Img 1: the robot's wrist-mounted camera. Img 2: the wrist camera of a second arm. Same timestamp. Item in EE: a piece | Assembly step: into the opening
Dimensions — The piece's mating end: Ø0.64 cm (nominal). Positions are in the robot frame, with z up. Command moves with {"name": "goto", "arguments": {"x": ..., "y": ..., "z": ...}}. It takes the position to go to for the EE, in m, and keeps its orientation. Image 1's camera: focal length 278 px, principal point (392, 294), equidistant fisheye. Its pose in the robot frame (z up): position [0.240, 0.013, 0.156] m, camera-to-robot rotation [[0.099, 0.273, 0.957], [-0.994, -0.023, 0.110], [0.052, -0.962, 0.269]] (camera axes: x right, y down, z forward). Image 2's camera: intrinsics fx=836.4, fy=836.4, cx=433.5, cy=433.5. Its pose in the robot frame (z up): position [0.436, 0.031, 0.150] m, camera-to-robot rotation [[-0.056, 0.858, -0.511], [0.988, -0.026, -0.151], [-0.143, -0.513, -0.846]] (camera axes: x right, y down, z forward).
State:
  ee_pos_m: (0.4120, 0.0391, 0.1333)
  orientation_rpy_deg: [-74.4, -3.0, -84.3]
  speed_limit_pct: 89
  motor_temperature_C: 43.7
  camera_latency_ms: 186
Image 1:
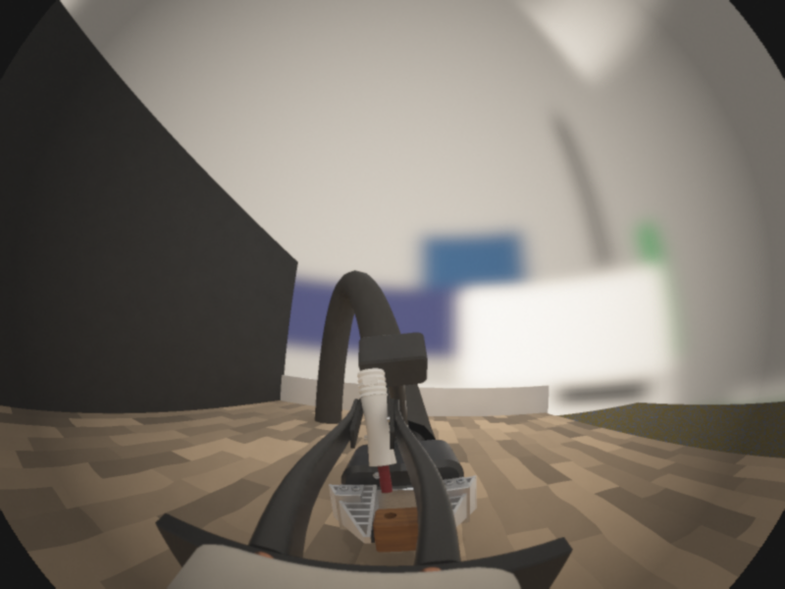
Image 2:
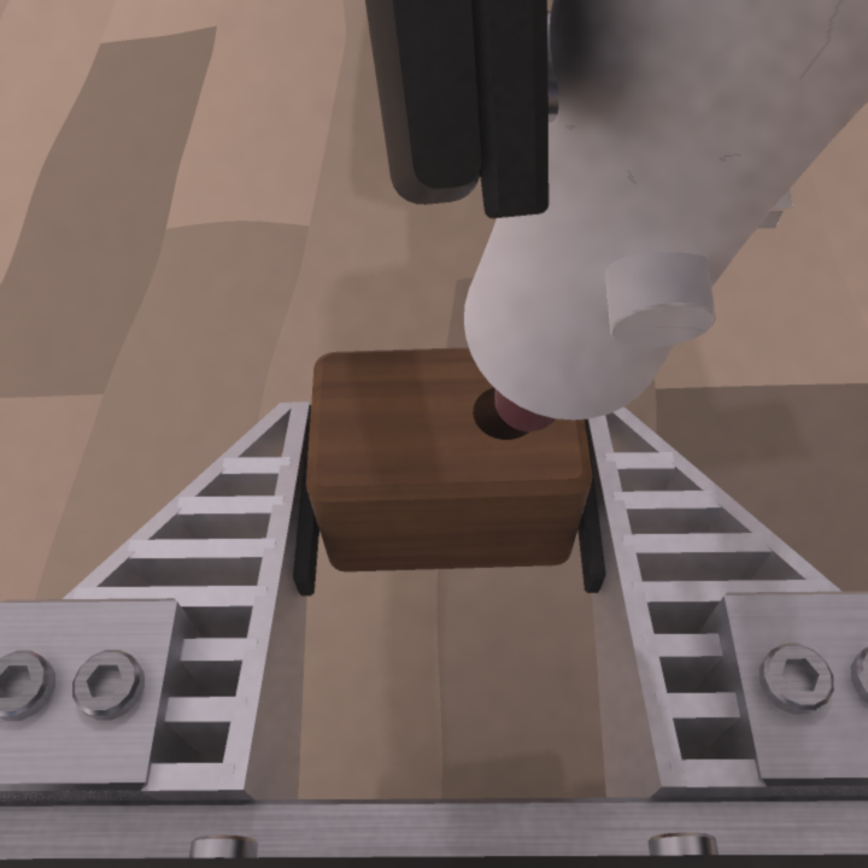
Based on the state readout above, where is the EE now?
(0.4120, 0.0391, 0.1333)
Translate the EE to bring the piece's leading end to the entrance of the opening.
{"name": "goto", "arguments": {"x": 0.4054, "y": 0.0361, "z": 0.1210}}
